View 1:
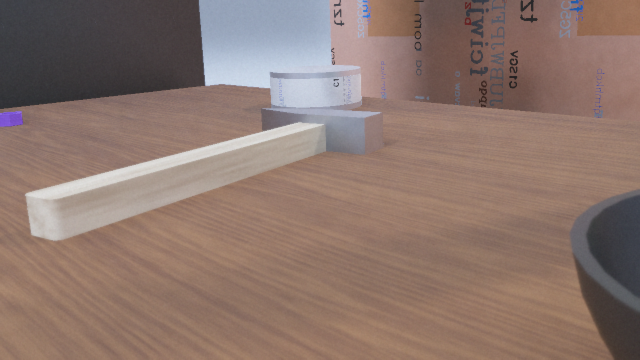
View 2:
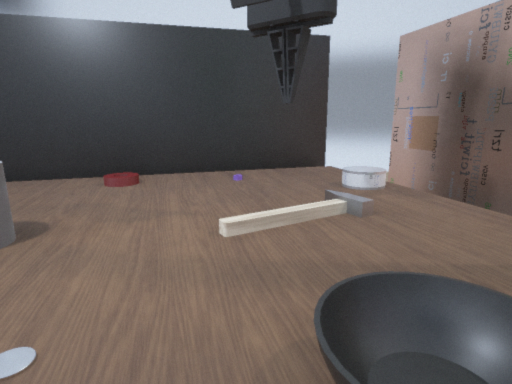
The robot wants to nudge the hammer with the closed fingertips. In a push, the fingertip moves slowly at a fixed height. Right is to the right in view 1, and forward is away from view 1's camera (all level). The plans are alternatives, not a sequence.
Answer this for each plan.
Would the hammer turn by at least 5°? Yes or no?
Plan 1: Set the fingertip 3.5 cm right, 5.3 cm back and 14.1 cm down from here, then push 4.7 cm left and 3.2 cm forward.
Yes
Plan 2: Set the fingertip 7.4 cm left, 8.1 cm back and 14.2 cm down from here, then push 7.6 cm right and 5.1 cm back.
Yes
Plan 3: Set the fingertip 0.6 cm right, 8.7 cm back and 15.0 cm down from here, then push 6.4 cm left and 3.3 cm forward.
Yes
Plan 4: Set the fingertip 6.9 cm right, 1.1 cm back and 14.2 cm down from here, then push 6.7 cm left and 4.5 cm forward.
Yes
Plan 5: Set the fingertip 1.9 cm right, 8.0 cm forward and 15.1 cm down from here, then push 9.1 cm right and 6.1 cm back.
Yes
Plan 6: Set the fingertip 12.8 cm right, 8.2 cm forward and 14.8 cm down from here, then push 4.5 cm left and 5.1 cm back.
Yes
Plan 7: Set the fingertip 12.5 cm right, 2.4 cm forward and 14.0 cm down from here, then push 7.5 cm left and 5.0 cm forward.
Yes
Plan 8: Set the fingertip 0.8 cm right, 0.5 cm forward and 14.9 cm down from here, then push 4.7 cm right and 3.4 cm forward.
Yes
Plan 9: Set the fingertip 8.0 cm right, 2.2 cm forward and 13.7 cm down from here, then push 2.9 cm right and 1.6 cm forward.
Yes
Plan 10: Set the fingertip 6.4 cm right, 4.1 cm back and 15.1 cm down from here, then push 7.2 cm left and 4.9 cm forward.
Yes
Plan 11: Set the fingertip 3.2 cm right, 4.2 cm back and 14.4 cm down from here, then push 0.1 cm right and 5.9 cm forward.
Yes
